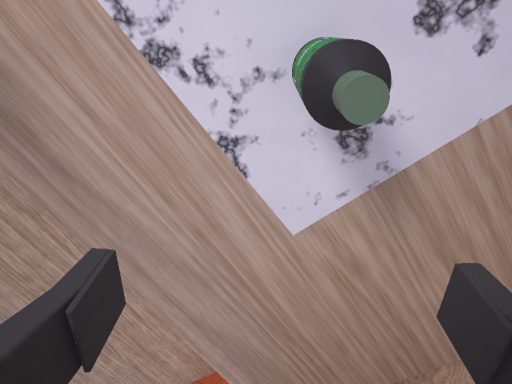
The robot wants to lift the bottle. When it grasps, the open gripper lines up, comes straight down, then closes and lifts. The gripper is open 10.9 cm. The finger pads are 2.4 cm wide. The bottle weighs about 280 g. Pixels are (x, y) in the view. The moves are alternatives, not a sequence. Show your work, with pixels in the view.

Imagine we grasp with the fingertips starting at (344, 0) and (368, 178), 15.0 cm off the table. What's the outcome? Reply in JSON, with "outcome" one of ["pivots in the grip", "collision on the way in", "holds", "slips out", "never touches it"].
Way in: clear.
The fingers overlap it by 1.5 cm from their tips.
Width at the pads: 2.7 cm
Once gripped, the pads press on it head-on.
Weight: about 280 g
Center of mass: (334, 79), 0.1 cm horizontally from the middle of where it's gripped
The pads can hold that.
Answer: {"outcome": "holds"}

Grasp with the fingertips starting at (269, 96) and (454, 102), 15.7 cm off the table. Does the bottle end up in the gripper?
Way in: clear.
The fingers overlap it by 0.8 cm from their tips.
Width at the pads: 2.7 cm
Once gripped, the pads press on it head-on.
Weight: about 280 g
Center of mass: (334, 79), 0.1 cm horizontally from the middle of where it's gripped
The pads can hold that.
Answer: Yes.
